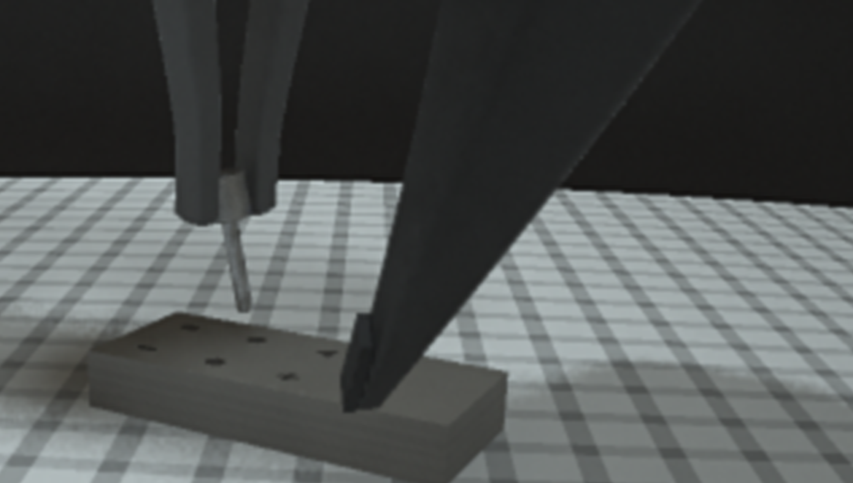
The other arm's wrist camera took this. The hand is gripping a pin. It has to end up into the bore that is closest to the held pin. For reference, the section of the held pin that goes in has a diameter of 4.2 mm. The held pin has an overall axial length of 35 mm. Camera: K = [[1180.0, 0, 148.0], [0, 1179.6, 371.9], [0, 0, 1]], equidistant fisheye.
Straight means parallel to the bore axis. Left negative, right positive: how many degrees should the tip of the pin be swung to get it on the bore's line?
-10°

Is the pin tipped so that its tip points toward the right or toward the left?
Its tip points toward the right.

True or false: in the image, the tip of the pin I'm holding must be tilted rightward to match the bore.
False

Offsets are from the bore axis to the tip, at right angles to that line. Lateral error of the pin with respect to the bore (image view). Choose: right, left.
Left

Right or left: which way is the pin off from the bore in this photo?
It's off to the left.

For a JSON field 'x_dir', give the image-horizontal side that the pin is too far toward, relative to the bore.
left
